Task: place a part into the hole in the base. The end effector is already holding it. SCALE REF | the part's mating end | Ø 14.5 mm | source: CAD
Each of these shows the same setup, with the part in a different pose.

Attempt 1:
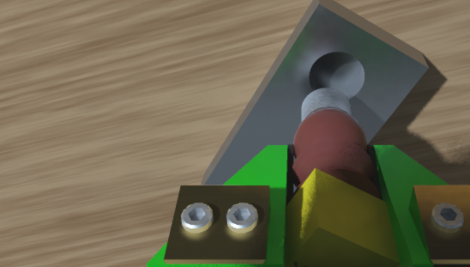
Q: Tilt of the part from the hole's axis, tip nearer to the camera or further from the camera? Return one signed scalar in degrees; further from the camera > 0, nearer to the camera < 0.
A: 0
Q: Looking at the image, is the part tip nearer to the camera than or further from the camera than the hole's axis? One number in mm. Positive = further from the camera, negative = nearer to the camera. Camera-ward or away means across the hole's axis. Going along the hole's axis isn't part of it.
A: 6.5
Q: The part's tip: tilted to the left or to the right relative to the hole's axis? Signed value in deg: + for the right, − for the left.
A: -1
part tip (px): (326, 108)
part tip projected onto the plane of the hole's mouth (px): (325, 97)

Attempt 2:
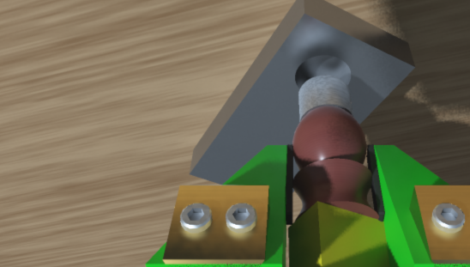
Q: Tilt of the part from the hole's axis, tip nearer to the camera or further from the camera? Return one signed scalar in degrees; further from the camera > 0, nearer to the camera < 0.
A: -2
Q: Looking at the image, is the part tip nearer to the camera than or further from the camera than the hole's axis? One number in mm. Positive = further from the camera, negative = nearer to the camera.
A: -0.3
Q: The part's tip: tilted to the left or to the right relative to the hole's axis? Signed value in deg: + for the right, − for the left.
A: 0
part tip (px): (324, 92)
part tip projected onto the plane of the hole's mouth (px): (322, 76)

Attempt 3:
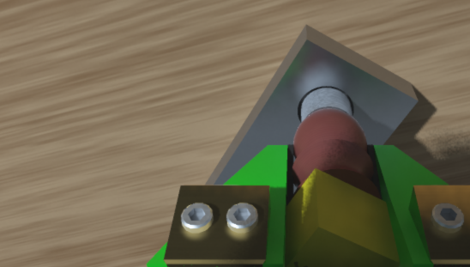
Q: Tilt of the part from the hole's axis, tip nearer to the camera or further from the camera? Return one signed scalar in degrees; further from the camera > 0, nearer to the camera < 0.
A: 0
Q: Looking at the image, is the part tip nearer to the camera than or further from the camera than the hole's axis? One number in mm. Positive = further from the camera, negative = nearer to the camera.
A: -0.9
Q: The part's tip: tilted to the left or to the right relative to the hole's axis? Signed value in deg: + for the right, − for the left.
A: 0
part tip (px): (325, 108)
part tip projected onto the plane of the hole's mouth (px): (325, 108)

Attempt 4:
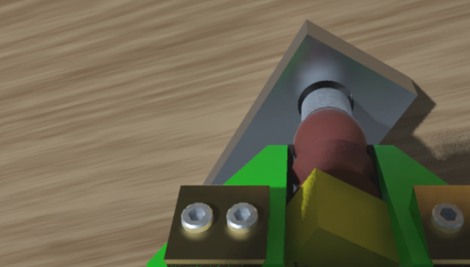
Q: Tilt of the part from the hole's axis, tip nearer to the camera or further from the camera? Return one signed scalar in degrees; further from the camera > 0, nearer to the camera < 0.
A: 0
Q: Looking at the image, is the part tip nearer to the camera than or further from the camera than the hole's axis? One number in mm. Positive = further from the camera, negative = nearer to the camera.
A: 0.0
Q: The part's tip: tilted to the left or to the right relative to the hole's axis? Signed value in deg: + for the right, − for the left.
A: 0
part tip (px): (326, 108)
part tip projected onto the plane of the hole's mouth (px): (325, 105)

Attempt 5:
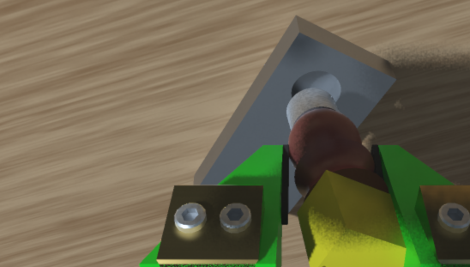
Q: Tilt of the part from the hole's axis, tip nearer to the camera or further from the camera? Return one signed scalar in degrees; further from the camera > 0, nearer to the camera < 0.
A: 6
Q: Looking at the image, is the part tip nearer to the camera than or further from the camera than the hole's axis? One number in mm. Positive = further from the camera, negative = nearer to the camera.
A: -8.1
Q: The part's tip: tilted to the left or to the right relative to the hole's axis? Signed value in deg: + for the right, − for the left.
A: -5
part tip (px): (310, 109)
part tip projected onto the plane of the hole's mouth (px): (303, 73)

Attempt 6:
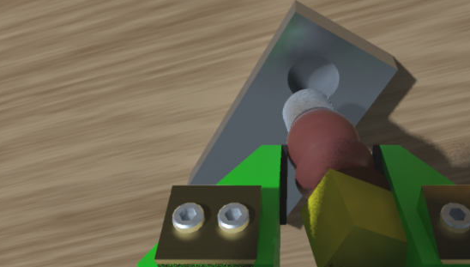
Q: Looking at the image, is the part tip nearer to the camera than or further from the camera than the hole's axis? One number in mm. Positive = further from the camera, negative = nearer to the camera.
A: 1.2
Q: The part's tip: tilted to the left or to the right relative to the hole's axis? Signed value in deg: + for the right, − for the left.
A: -12
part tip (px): (306, 110)
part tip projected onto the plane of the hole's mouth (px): (305, 83)

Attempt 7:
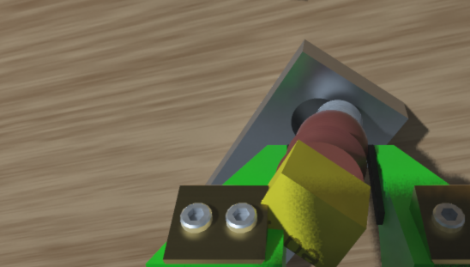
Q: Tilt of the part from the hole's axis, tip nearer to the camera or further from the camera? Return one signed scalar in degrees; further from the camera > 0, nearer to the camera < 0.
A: 8
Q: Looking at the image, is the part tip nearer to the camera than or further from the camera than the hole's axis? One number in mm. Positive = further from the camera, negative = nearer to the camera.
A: -1.9
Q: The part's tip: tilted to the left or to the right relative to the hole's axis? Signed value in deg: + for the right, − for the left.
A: 7
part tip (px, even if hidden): (338, 122)
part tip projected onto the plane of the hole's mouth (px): (338, 117)

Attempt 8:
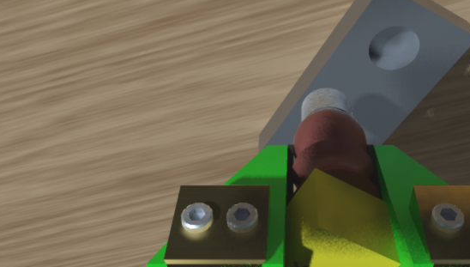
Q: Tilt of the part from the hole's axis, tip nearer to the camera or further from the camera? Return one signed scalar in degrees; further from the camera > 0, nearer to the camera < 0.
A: 8
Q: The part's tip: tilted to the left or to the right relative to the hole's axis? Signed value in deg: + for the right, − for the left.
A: 0
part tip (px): (326, 108)
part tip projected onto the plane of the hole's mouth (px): (320, 64)
